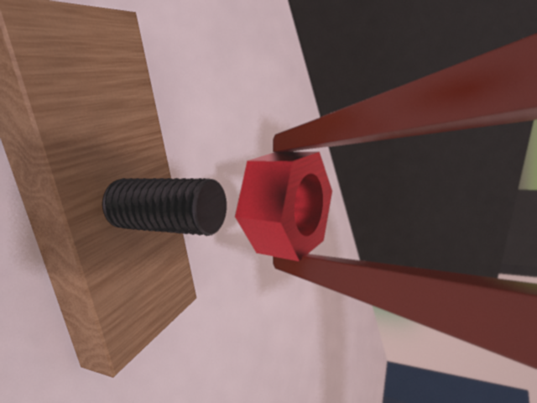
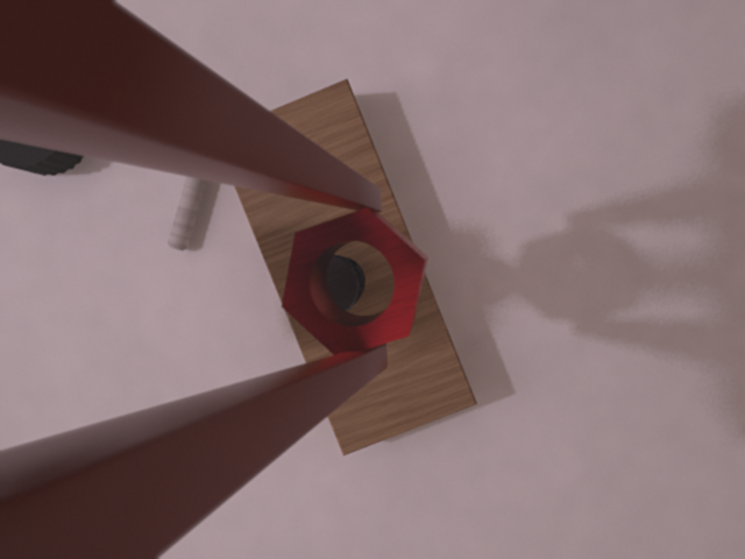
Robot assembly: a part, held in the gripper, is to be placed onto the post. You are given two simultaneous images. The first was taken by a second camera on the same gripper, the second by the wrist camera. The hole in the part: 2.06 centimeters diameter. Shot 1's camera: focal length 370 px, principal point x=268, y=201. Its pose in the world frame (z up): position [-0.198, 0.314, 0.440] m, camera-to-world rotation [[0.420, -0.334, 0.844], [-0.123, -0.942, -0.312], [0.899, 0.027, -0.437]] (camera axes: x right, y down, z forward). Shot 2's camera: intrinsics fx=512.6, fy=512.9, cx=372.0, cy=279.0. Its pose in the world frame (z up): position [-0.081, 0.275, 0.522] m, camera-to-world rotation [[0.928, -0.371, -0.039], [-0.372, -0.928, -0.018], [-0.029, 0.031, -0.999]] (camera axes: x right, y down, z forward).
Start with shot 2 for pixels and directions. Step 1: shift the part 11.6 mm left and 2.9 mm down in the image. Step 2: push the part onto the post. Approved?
No. Tilt the part's rear end 7 degrees right and 3 degrees up in the image, pivoting on its leading end. Then make that move, and push it straight on.
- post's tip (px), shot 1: x=212, y=207
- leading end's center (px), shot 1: x=266, y=201
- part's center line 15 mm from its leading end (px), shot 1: x=304, y=204
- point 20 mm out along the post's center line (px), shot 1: x=265, y=209
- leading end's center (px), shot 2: x=363, y=278
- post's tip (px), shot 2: x=327, y=286
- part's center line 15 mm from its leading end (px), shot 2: x=353, y=283
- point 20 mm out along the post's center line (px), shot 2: x=318, y=289
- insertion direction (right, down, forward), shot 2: [0.03, -0.03, 1.00]
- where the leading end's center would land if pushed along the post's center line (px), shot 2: x=365, y=276
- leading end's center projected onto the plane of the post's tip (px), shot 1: x=231, y=200

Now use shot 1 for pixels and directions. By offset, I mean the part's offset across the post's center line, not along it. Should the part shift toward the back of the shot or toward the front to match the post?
Toward the front

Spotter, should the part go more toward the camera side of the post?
Yes
